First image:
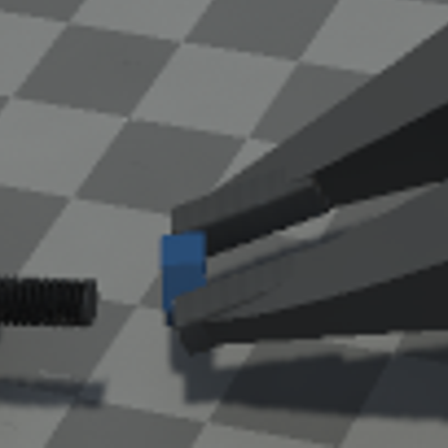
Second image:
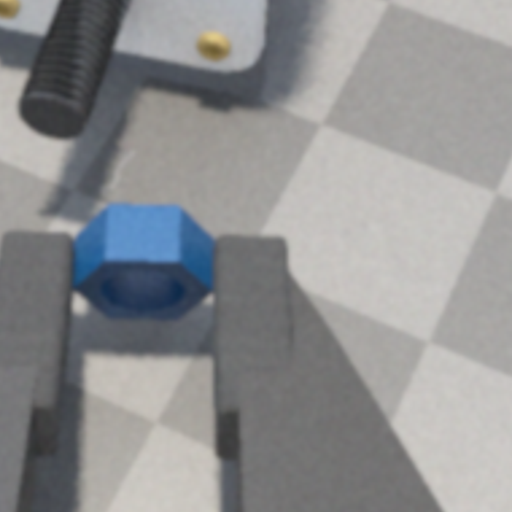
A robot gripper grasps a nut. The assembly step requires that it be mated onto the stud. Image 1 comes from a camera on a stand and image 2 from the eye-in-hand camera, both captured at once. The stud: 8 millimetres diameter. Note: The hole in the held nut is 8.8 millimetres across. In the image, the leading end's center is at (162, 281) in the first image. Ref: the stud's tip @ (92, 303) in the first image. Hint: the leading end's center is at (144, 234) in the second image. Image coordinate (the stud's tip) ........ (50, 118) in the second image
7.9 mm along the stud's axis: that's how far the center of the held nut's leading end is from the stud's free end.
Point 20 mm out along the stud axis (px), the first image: (217, 307)
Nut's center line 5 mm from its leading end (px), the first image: (194, 278)
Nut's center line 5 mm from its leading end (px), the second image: (143, 275)
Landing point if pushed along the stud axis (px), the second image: (163, 175)
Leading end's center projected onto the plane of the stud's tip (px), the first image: (114, 279)

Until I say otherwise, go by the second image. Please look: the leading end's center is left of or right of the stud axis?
Right

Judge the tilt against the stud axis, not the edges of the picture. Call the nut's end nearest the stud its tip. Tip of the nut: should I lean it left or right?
Right.

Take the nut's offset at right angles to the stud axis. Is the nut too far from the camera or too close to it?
Too far from the camera, by 3.1 mm.
